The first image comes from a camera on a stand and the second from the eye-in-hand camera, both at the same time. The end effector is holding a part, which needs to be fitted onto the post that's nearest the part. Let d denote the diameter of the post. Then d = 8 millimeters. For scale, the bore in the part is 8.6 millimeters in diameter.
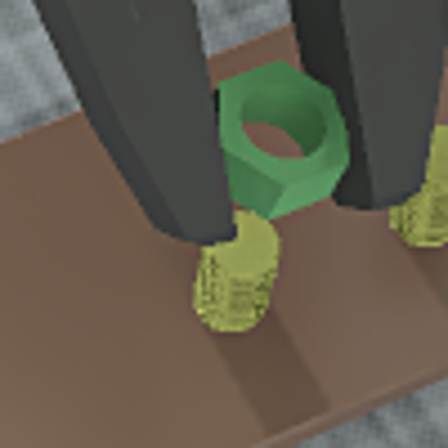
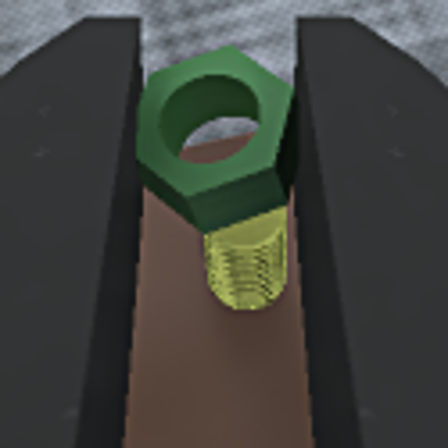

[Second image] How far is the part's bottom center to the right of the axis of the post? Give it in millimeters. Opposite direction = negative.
-1.3
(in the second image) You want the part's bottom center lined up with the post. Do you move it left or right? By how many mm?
Right, 1.3 mm
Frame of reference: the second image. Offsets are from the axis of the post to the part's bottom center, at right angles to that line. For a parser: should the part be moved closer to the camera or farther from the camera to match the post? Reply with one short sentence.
It should be moved farther from the camera.
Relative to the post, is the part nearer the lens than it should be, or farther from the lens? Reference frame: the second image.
Nearer
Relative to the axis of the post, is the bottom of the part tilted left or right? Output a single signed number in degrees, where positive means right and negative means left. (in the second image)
+10
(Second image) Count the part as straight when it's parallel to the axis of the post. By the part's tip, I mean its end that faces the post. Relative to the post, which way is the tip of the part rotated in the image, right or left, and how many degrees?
Right, 10 degrees
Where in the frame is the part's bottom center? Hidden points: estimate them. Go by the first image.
(262, 158)
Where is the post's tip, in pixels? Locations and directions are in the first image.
(243, 242)
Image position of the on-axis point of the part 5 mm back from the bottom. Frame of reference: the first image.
(277, 132)
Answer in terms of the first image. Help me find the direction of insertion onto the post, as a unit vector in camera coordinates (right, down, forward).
[0.03, 0.48, 0.88]
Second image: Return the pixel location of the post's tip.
(243, 211)
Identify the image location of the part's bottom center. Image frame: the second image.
(226, 159)
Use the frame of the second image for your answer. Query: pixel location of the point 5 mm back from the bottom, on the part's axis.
(213, 129)
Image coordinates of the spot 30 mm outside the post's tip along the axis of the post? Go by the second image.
(234, 25)
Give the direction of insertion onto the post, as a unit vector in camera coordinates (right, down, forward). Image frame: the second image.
[0.04, 0.64, 0.77]
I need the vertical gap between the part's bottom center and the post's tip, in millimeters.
13.1 mm
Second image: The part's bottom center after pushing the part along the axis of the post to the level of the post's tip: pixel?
(231, 232)
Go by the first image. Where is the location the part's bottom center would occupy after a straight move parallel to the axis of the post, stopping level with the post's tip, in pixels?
(248, 222)
